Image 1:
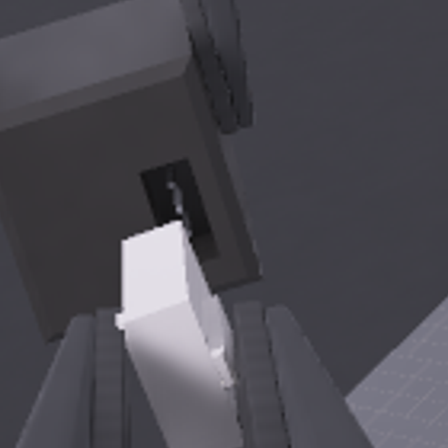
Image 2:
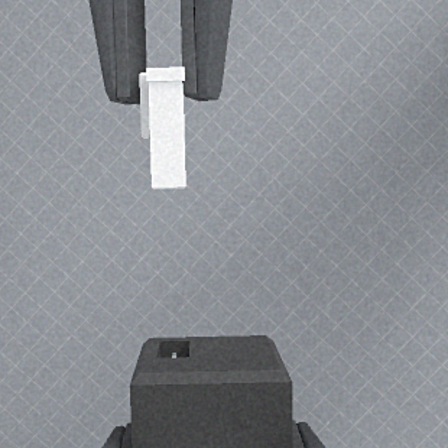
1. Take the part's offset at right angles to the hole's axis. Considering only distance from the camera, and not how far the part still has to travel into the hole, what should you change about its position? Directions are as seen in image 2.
Move it farther from the camera
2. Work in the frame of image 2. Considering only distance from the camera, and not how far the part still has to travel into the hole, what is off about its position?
It is too close to the camera
